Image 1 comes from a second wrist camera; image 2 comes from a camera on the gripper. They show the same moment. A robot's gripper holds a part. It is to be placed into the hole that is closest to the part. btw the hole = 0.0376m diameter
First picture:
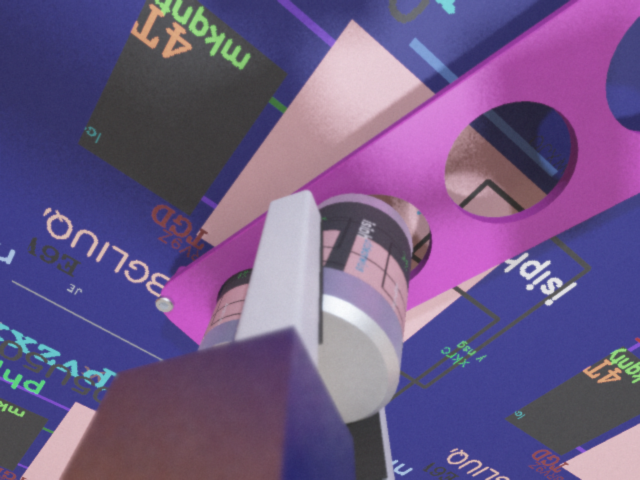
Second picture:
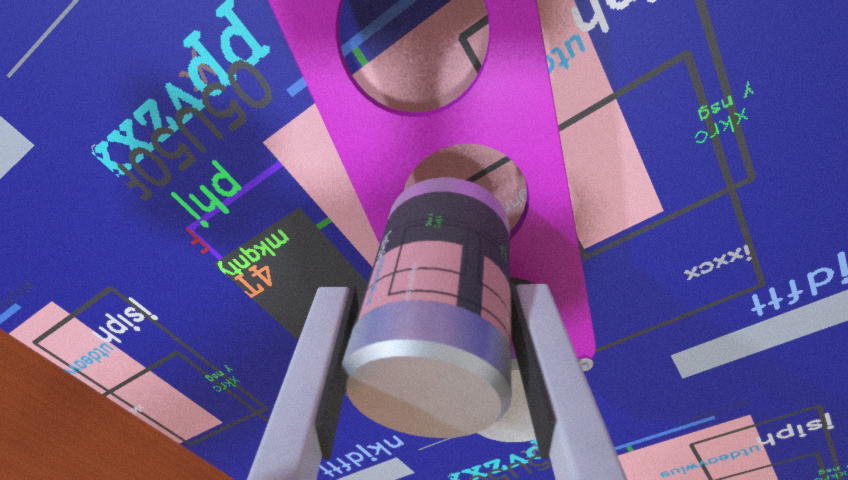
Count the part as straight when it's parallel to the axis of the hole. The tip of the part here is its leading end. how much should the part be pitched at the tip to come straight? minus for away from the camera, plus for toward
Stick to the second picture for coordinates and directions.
-9°
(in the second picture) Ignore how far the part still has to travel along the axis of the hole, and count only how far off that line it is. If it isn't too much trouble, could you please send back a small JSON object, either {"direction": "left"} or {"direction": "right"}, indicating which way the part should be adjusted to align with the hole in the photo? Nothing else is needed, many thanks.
{"direction": "right"}
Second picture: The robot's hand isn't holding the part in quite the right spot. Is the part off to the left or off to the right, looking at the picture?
It's off to the left.
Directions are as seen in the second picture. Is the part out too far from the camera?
Yes
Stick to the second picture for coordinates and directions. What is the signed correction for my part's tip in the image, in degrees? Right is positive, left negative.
-7°
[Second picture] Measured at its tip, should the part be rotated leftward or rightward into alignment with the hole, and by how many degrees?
Leftward, 7°
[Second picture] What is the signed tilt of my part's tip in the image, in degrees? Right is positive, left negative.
7°
